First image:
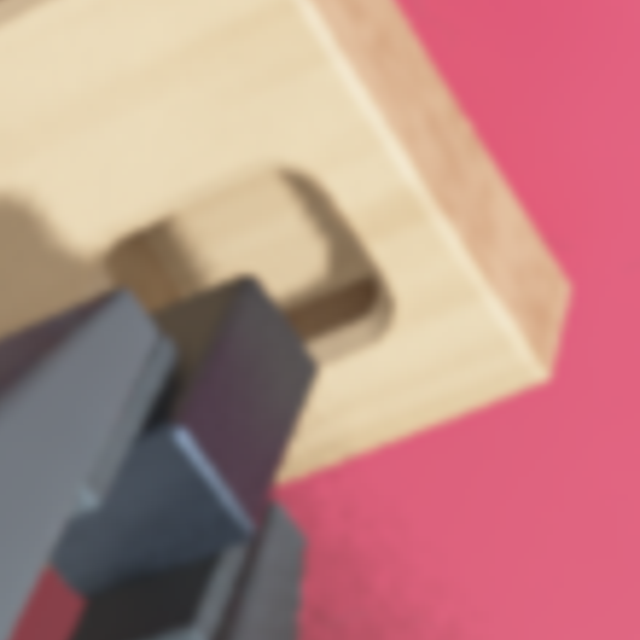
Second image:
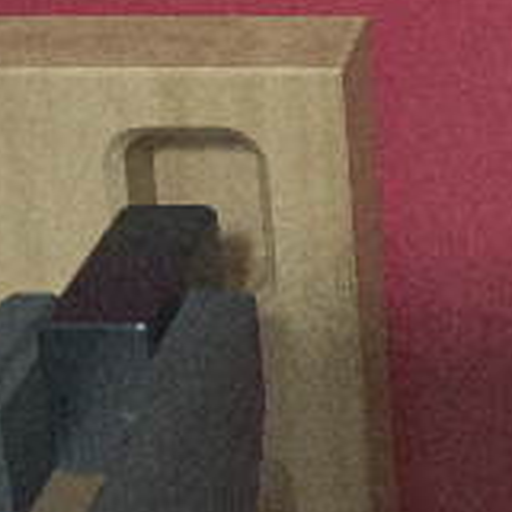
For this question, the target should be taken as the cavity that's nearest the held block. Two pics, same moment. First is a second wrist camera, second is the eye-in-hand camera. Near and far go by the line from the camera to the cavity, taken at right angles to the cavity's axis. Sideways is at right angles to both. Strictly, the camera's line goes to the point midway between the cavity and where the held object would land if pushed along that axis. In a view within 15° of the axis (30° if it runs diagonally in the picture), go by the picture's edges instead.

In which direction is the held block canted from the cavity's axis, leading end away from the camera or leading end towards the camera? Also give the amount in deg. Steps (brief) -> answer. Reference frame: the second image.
If it were straight, the held block would be seen about 37° from end-on
It's seen about 37° from end-on
Its tail end leans 37 - 37 = 0°
Final answer: 0 degrees
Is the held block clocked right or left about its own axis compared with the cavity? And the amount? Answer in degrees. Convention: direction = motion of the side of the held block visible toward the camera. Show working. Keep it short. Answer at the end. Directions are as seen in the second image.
Across its leading end, its midline runs from [130, 272] to [220, 272]
Matched to the cavity, that would run from [130, 272] to [220, 272]
So it's rolled about 0°
Final answer: 0 degrees
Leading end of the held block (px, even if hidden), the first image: [205, 356]
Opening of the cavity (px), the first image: [233, 290]
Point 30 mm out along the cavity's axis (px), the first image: [139, 474]
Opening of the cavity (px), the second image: [191, 225]
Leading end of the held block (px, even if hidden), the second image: [175, 272]
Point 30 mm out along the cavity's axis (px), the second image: [105, 369]
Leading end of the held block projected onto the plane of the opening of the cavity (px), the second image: [199, 230]
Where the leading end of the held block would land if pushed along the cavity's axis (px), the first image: [232, 301]
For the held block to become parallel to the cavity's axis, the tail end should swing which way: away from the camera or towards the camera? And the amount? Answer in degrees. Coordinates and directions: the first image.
0 degrees
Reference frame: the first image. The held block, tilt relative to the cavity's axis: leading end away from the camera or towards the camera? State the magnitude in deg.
0 degrees
